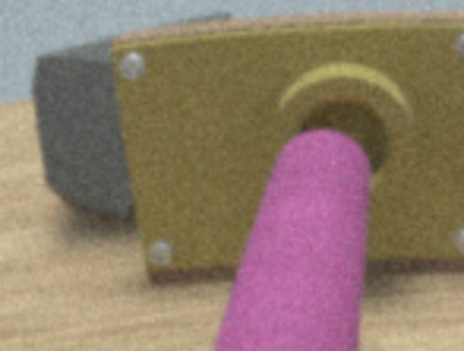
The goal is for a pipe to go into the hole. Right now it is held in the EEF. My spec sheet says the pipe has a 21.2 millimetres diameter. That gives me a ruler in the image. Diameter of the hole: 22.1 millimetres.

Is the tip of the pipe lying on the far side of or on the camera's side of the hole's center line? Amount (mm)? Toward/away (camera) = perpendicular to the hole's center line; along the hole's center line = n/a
Far side, 1.7 mm
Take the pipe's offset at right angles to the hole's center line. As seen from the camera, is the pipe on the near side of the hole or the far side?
far
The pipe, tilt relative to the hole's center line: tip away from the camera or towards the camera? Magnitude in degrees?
Towards, 2.3°
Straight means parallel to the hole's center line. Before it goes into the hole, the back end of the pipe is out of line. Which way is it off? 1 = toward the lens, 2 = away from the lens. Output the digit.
2
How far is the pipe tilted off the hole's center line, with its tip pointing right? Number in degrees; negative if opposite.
1.4
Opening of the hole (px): (342, 146)
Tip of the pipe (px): (322, 175)
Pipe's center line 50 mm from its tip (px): (301, 280)
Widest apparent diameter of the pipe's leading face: 97 px
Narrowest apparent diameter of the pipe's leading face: 87 px
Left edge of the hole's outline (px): (296, 141)
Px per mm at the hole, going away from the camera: 3.9
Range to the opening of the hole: 21.1 cm
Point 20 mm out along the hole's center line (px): (340, 171)
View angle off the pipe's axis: 21.3°
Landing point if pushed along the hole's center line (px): (326, 150)
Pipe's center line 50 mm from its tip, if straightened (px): (309, 270)
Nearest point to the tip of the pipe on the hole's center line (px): (340, 170)
